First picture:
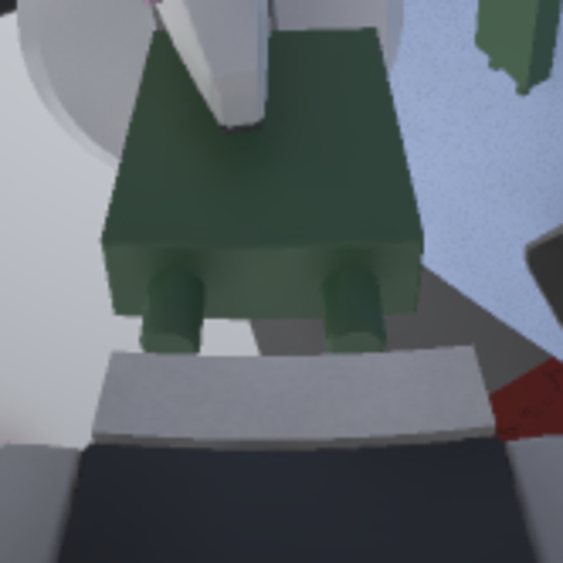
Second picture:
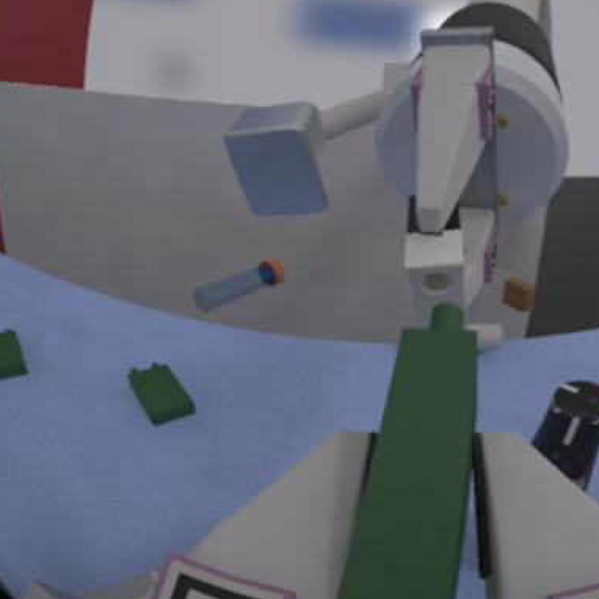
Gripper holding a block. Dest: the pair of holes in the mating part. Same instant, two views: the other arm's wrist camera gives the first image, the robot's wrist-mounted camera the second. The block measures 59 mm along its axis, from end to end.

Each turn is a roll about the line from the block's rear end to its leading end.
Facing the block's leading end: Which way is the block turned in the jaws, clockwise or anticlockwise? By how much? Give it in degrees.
6° clockwise
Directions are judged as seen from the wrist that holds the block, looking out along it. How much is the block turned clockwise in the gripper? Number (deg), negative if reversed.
-6
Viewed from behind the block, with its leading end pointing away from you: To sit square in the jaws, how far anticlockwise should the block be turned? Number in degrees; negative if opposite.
-6
